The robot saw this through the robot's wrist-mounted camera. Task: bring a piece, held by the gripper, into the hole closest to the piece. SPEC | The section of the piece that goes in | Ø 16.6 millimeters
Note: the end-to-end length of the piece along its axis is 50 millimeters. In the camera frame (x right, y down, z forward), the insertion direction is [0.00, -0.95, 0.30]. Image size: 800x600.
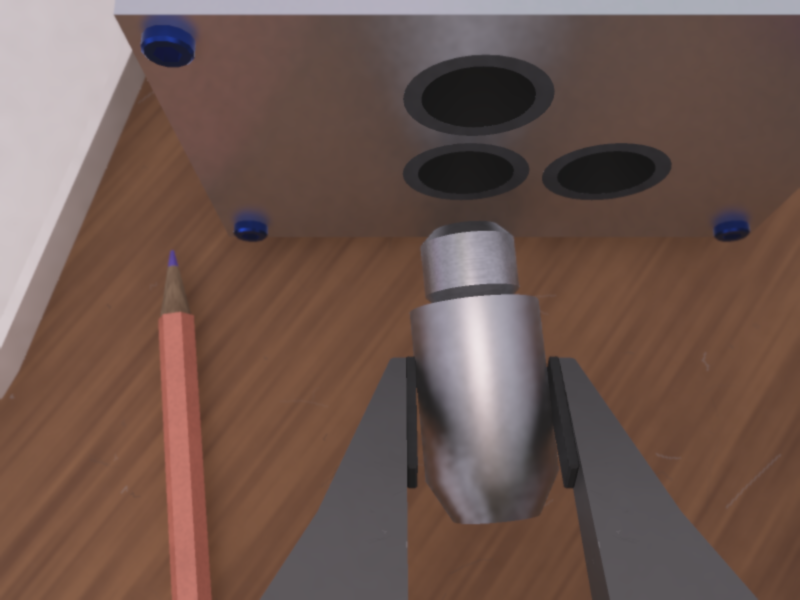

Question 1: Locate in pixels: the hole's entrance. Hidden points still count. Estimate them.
[465, 173]
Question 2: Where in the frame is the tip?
[465, 229]
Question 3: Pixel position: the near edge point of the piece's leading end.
[465, 221]
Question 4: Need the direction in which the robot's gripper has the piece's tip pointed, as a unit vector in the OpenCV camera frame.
[-0.09, -0.98, 0.16]
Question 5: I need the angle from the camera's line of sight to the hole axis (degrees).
64°
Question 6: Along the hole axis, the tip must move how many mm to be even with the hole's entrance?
8.9 mm
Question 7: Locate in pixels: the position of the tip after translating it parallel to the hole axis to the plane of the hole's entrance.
[464, 183]
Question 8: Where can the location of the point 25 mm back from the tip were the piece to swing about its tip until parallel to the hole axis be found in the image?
[468, 366]
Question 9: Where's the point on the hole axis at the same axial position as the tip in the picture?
[466, 220]
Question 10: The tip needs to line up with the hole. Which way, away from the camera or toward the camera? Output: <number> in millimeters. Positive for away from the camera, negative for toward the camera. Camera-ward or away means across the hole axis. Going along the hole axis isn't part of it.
-4.2
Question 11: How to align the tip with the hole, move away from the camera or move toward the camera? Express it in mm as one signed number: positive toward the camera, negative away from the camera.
4.2
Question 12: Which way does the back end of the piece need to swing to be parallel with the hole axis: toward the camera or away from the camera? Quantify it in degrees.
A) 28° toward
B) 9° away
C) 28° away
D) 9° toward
D
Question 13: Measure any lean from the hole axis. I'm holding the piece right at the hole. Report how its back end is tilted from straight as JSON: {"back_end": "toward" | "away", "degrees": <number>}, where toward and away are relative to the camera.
{"back_end": "away", "degrees": 9}
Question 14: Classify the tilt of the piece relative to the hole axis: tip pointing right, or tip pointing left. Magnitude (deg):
left, 5°
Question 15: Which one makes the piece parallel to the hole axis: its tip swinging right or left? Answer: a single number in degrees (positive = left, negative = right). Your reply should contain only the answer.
-5
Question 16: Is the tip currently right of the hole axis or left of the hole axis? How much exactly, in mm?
left, 0.3 mm
